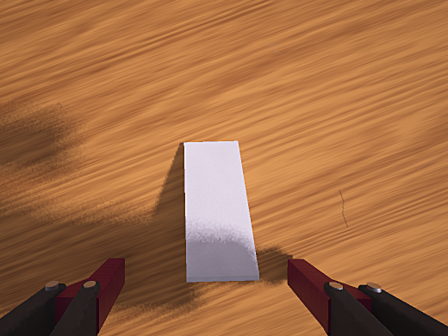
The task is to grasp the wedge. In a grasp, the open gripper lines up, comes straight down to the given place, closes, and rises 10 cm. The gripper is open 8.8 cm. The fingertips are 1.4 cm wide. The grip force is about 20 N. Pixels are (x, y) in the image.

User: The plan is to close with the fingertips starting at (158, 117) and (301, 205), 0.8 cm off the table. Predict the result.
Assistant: It slips out of the fingers as they lift.
